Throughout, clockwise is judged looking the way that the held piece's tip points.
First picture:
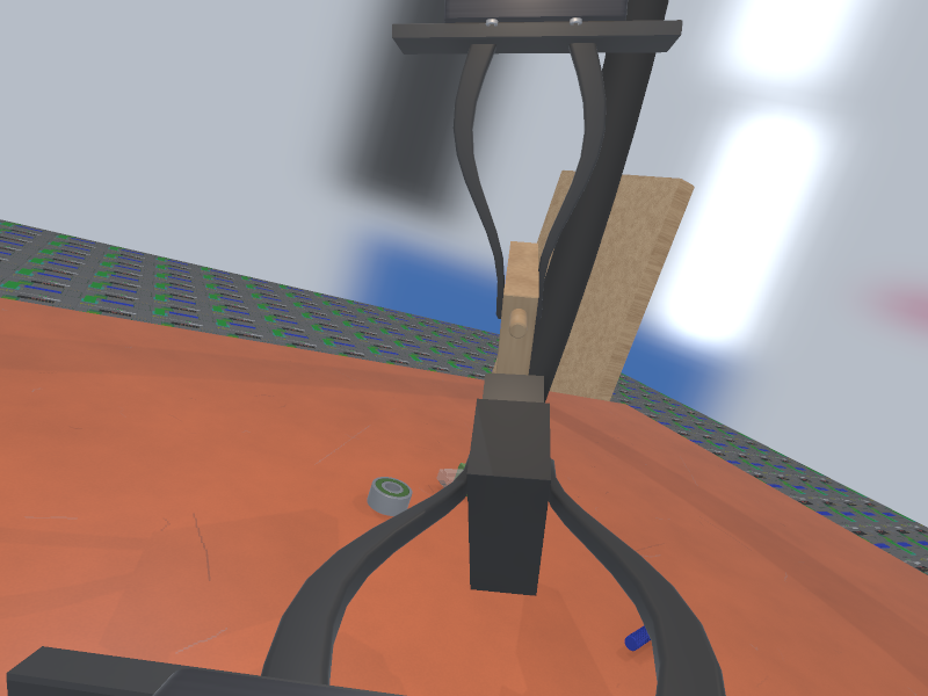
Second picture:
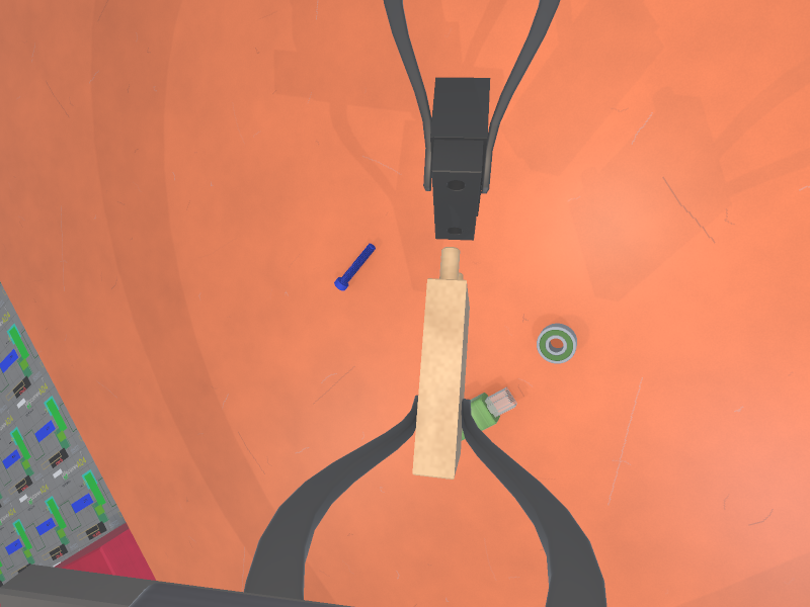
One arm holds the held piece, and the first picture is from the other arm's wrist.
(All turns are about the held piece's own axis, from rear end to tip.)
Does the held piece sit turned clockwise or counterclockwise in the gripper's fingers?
Counterclockwise
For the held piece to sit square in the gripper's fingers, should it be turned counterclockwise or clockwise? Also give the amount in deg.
Clockwise, 3°
